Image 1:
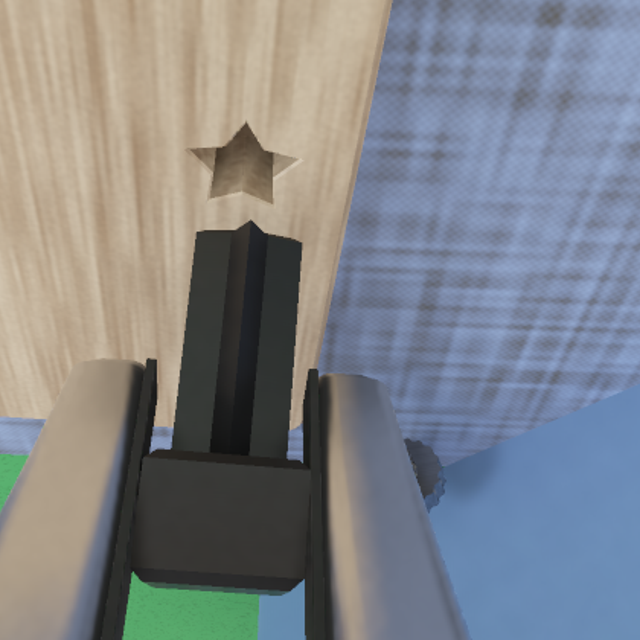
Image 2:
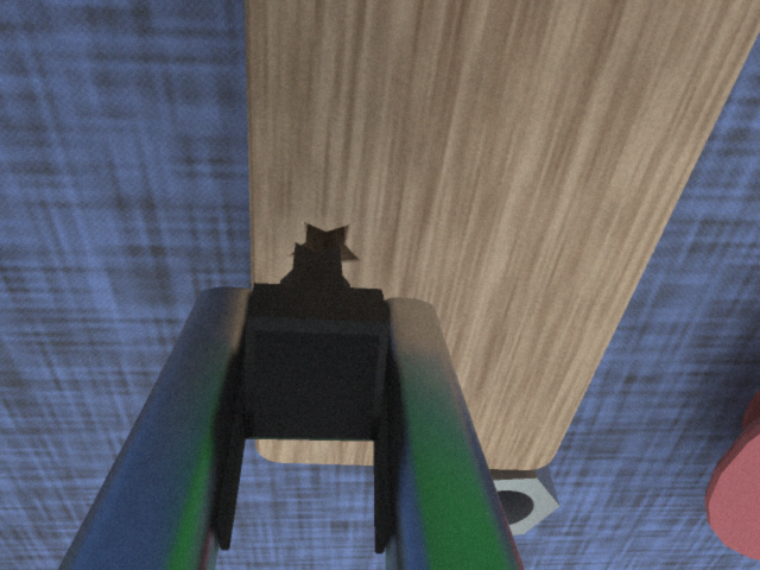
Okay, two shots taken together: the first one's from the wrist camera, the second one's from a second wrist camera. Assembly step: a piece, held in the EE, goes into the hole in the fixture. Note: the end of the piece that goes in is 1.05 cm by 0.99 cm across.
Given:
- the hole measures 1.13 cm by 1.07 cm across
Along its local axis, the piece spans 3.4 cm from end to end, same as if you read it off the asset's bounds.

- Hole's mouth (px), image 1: (243, 169)
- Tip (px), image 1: (249, 240)
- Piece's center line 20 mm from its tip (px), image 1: (231, 435)
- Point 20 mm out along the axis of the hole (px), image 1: (231, 319)
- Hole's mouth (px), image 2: (324, 248)
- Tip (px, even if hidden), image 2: (316, 270)
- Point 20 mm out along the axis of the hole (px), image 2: (320, 335)
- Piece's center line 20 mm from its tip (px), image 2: (315, 327)
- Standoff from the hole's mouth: 8 mm
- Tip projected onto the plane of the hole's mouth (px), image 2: (318, 238)
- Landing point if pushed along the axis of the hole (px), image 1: (253, 184)
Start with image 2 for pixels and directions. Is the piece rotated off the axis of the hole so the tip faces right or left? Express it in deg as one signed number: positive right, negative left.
-1
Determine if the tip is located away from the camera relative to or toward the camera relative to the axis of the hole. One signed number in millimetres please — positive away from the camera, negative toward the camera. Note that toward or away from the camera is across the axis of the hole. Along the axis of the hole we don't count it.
-2
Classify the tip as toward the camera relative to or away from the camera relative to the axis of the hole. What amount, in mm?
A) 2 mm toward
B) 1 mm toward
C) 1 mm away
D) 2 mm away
A
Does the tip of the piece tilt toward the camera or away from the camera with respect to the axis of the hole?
Away
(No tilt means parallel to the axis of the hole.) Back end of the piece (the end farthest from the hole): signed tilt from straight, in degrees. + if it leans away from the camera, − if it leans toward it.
-18°
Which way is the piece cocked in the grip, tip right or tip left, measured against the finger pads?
Left
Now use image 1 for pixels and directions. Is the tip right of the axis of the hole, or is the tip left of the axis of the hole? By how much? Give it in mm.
Right, 1 mm
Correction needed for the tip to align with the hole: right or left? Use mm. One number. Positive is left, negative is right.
+1
